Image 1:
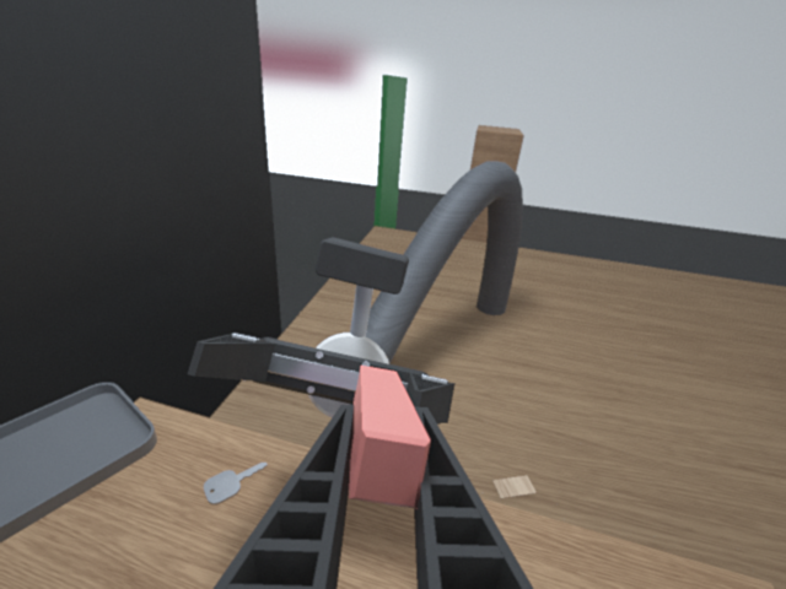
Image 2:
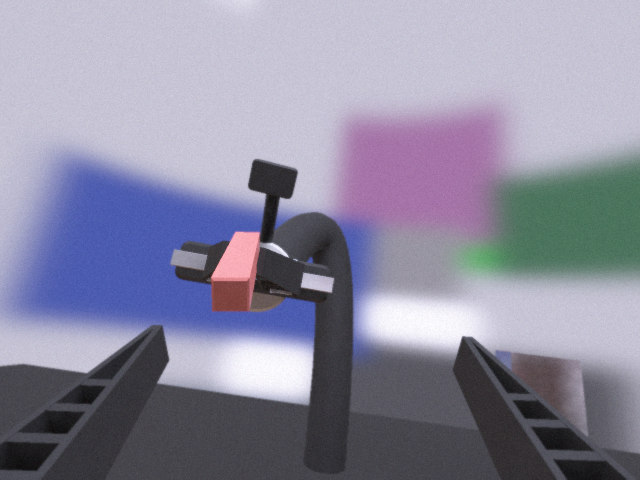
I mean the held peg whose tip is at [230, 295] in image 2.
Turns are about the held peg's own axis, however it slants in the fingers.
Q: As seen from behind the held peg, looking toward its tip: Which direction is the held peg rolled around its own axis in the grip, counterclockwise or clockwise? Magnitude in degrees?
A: 9 degrees clockwise

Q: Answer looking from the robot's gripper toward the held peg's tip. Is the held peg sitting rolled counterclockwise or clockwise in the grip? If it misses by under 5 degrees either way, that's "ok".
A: clockwise
